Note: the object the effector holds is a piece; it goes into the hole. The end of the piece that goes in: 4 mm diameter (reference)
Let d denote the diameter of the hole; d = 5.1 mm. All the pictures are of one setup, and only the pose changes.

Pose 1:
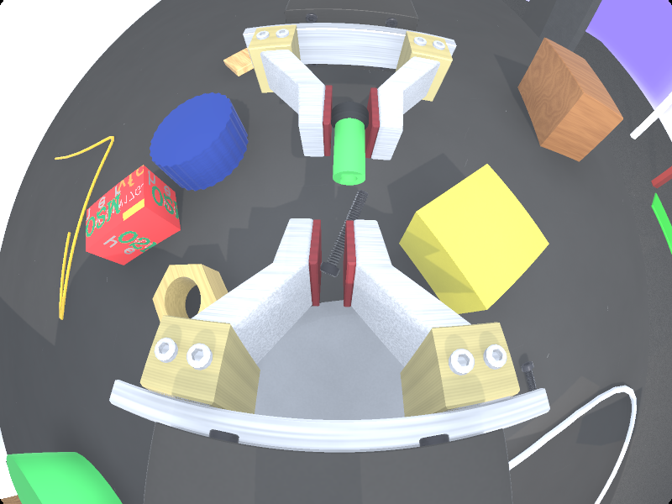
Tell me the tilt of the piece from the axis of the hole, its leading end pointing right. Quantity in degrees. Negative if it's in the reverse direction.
22

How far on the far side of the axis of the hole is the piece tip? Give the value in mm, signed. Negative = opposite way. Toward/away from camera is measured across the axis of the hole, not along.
9.3
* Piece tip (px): (363, 192)
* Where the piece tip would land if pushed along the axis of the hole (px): (363, 190)
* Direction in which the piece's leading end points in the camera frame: [0.40, -0.90, 0.15]

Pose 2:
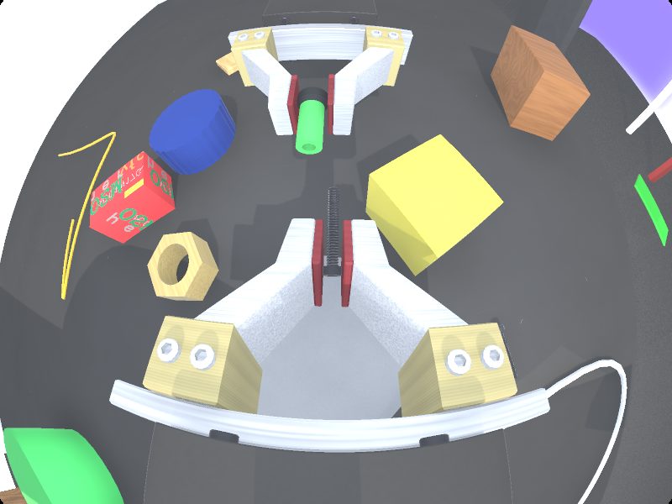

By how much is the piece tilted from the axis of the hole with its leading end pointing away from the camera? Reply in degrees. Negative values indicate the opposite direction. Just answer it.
3

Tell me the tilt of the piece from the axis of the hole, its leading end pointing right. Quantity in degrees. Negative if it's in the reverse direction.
0
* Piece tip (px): (333, 189)
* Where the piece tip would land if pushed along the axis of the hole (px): (334, 147)
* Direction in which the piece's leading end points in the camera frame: [0.01, -0.98, 0.22]

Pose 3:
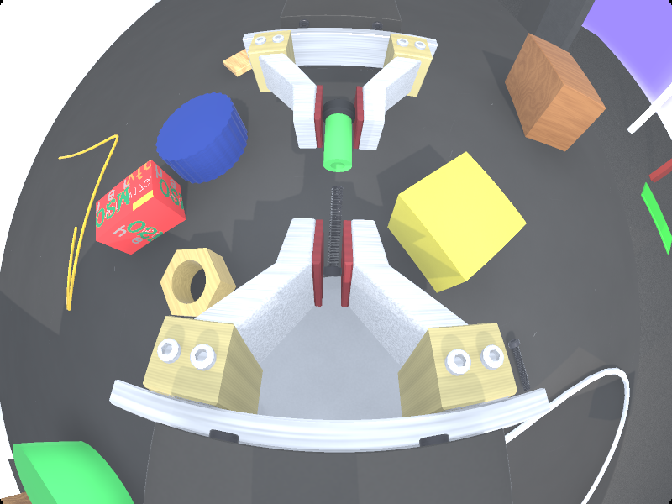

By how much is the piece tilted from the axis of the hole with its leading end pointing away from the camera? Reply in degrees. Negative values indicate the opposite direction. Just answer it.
-1

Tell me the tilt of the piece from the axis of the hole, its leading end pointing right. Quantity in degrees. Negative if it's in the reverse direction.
2

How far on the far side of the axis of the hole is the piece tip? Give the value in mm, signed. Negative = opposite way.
-0.5
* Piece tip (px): (337, 187)
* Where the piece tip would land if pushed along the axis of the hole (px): (337, 165)
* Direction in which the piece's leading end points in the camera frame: [0.06, -0.99, 0.13]

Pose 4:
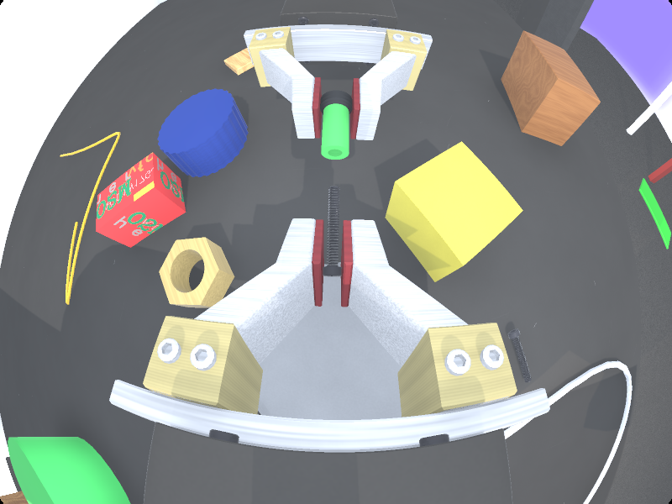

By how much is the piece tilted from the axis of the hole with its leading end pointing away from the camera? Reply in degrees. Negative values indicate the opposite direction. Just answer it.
0

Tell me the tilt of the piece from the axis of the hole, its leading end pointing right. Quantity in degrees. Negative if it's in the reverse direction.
0

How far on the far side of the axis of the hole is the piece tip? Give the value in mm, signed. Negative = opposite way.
0.0
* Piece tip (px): (334, 188)
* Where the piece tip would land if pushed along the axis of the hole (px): (335, 152)
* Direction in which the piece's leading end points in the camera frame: [0.02, -0.99, 0.17]

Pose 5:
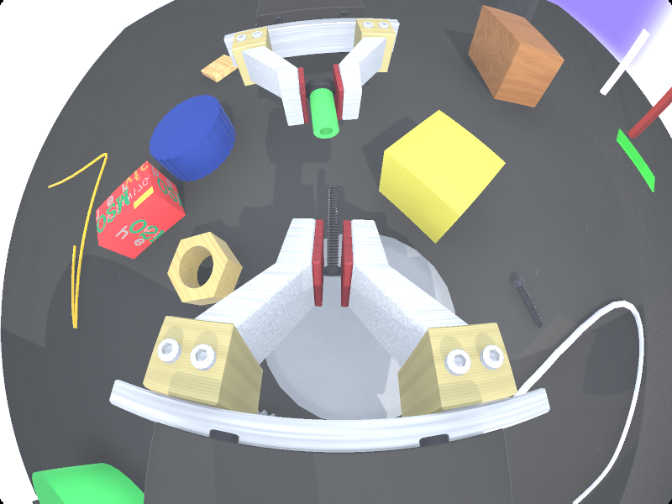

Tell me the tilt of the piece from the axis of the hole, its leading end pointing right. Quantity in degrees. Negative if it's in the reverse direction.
8

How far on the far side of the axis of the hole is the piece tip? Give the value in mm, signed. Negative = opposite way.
-3.0
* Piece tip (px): (334, 188)
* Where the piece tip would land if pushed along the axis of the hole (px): (325, 126)
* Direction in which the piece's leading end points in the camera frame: [0.02, -0.99, 0.17]

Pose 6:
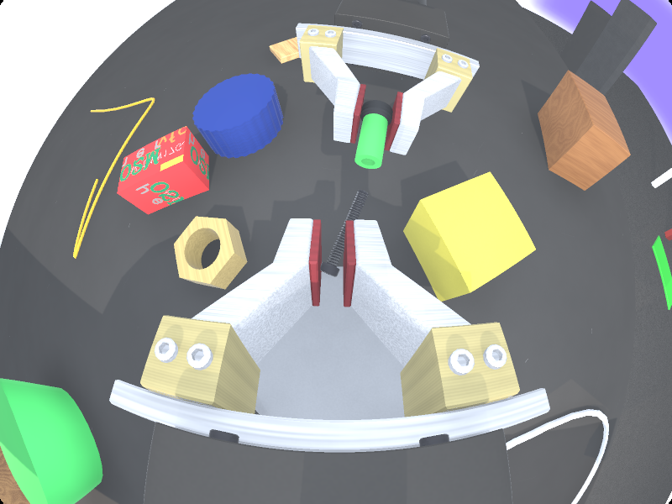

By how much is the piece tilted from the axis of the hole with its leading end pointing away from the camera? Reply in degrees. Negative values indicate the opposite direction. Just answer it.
0

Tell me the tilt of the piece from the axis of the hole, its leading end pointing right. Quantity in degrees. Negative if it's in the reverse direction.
12

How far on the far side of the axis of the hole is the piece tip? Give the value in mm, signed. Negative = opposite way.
-3.1
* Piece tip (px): (363, 192)
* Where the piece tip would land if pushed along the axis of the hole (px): (369, 158)
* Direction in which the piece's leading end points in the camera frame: [0.40, -0.91, 0.14]

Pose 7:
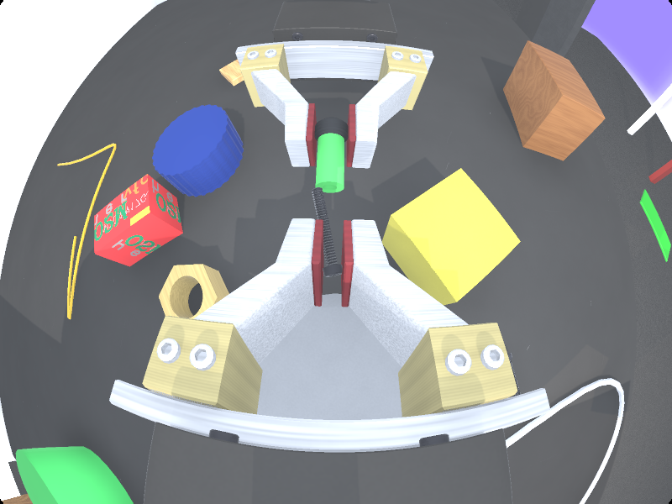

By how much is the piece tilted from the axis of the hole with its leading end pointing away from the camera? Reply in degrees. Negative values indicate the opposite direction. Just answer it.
3

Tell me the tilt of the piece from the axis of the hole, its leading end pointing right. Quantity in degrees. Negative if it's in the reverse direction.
-12

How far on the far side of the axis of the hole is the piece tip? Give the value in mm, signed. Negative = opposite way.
-1.8
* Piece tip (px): (316, 189)
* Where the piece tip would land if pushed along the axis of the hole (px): (317, 184)
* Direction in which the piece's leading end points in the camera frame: [-0.20, -0.96, 0.19]

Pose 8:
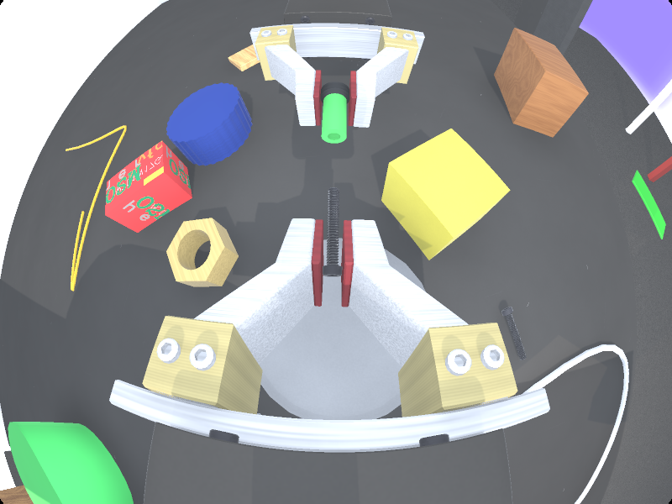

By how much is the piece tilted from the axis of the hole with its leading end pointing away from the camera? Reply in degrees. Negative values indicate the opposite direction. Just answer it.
4

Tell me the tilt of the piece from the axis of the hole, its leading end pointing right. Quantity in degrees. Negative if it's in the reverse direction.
0

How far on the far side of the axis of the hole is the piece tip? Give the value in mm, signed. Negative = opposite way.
-4.1
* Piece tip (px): (333, 189)
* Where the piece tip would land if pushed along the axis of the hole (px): (335, 130)
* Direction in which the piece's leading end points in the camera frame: [0.01, -0.97, 0.24]
